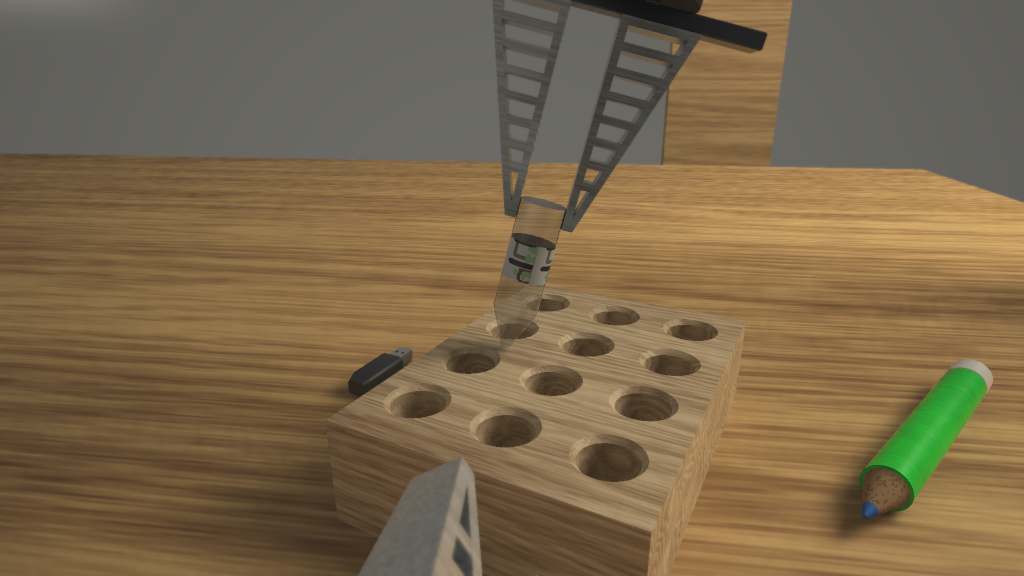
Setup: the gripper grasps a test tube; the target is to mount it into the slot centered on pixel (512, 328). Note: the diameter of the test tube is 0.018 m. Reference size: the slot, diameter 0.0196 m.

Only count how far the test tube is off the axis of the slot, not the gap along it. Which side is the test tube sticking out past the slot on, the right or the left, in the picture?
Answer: left
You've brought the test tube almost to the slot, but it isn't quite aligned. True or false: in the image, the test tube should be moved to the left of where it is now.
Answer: False
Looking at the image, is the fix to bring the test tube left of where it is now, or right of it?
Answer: The fix is to bring it right.
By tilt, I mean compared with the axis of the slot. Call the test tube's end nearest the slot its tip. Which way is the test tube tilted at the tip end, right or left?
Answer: Left
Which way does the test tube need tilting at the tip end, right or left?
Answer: Right
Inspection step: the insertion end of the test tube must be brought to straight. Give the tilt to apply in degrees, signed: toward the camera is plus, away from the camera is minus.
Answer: -2°
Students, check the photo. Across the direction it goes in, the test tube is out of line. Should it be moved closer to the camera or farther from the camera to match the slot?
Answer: Farther
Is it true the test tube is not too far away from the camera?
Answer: Yes
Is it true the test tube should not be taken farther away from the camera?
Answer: No
